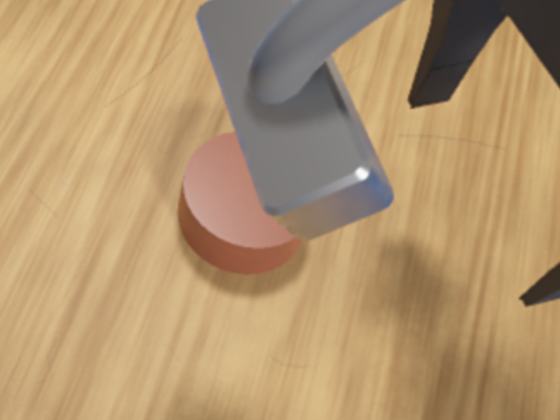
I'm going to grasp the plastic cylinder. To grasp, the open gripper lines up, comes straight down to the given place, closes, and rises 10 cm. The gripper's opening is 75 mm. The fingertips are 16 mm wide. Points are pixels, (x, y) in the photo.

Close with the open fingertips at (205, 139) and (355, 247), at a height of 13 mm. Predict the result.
It's held firmly, and lifts cleanly.
